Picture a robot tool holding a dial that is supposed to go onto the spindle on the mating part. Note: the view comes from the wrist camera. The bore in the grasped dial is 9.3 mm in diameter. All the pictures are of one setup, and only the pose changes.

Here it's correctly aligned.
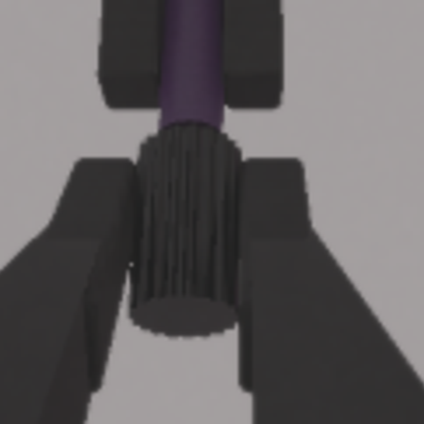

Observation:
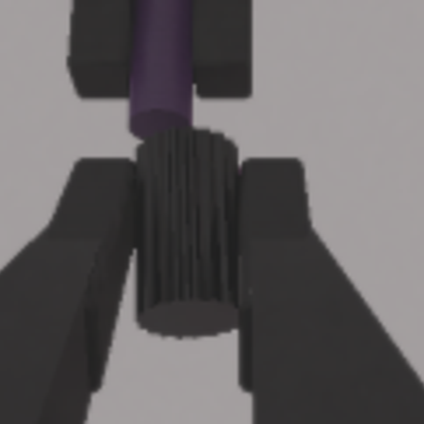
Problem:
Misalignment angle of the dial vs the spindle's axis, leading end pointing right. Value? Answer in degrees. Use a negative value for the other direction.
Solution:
-3
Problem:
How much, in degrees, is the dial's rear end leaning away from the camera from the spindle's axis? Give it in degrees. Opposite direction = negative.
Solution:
2

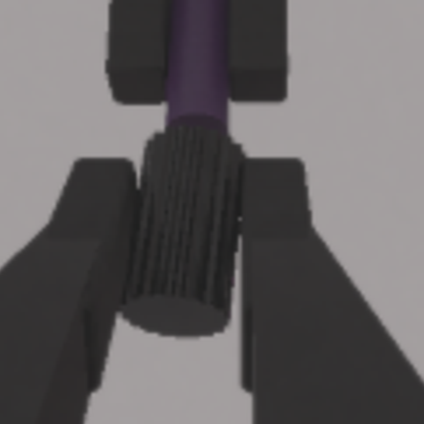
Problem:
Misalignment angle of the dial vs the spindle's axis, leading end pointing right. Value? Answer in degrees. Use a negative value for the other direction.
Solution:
5
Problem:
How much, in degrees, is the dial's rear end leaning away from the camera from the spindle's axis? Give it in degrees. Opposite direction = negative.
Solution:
0

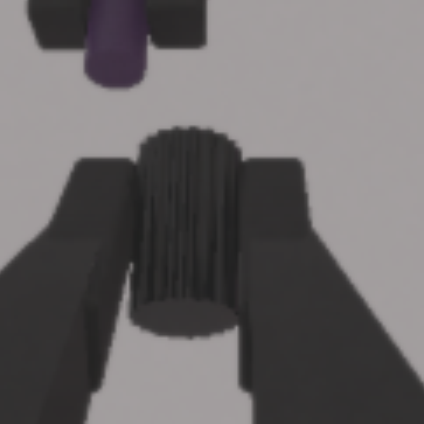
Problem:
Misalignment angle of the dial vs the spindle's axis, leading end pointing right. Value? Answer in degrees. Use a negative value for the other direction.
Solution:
-1
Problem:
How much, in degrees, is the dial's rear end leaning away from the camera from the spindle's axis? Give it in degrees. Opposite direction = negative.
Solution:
4

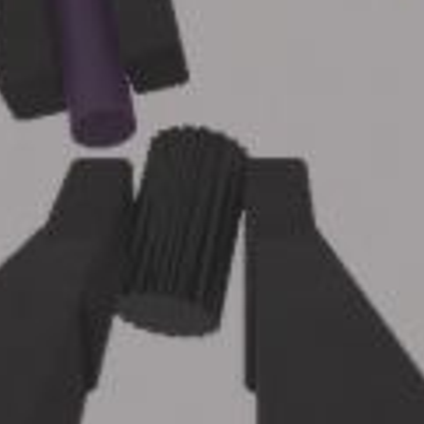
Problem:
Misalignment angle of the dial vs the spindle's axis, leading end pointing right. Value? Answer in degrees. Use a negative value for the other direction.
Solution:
22
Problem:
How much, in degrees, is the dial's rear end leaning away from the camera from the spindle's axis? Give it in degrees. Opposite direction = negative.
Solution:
1

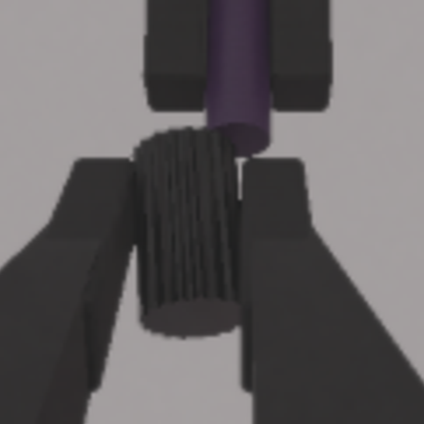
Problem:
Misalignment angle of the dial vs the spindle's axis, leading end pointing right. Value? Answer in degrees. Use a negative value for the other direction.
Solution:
-5
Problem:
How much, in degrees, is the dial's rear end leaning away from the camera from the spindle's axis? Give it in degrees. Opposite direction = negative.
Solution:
2

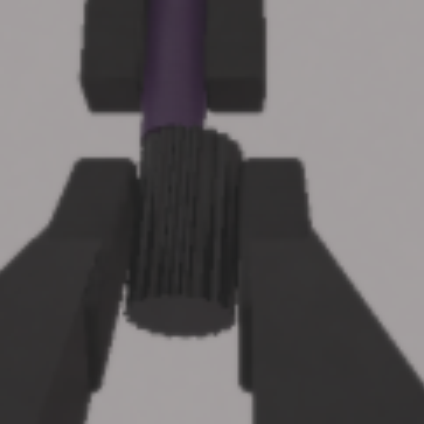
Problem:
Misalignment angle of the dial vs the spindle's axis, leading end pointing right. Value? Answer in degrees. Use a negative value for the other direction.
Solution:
2
